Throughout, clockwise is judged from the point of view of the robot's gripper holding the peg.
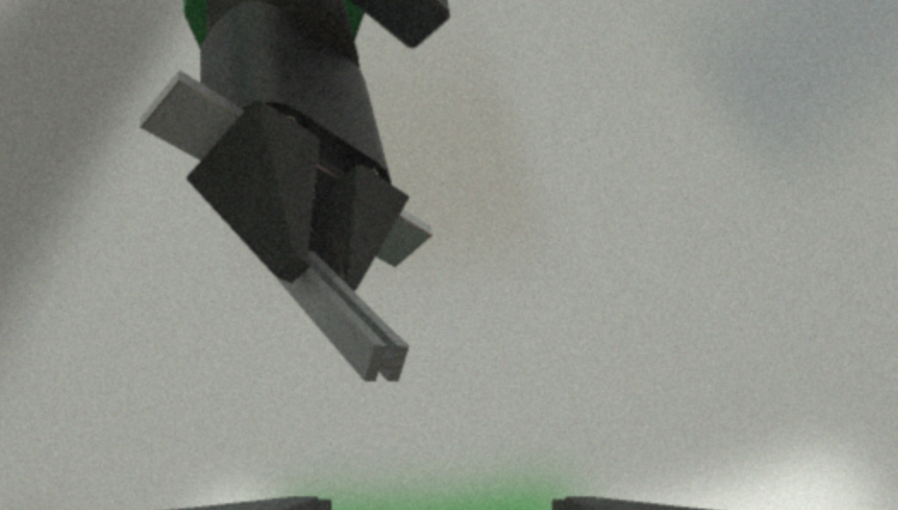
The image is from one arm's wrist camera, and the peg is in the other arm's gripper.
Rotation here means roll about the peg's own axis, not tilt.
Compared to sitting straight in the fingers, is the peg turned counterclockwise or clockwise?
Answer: clockwise
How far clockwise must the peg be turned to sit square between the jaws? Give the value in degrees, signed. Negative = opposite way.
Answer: -19
